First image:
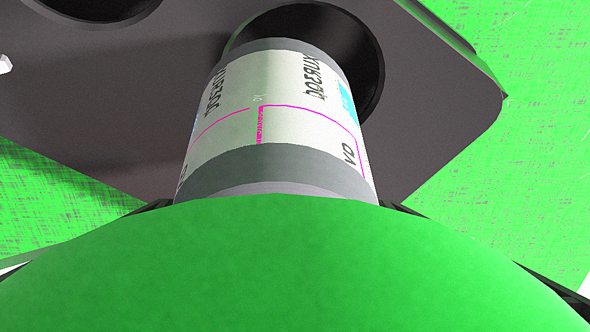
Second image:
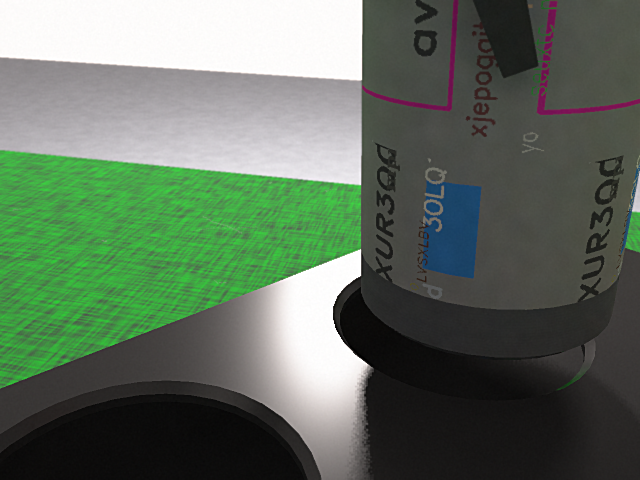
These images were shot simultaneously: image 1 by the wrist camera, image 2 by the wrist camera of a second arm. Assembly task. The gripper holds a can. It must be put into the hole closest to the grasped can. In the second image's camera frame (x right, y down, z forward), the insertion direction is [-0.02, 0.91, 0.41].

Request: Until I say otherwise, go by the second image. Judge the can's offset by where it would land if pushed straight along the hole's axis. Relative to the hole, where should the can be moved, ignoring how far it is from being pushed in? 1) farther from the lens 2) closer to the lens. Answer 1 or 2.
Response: 1
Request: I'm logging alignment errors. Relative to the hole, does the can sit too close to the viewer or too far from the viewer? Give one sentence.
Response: It sits too close to the viewer.
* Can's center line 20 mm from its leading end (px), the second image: (487, 218)
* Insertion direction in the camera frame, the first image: [-0.02, -0.63, 0.78]
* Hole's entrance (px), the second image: (459, 318)
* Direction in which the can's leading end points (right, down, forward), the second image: [0.03, 0.92, 0.40]
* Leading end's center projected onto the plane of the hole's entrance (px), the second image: (473, 340)
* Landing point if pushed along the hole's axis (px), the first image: (277, 89)
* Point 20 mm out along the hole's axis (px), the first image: (304, 108)
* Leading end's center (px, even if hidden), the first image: (277, 106)
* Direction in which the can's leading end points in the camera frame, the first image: [-0.02, -0.59, 0.81]
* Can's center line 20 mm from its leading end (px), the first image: (277, 134)
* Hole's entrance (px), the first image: (302, 81)
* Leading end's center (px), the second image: (480, 295)
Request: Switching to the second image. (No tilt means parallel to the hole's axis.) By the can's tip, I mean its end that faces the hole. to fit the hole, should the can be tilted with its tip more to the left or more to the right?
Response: left
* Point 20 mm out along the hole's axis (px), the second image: (468, 249)
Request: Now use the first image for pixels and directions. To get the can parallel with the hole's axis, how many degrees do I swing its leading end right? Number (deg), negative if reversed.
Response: 0
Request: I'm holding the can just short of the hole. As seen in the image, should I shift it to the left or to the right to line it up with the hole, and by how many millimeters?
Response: To the right, 10.0 mm
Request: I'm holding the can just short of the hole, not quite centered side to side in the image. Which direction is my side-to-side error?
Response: Leftward.
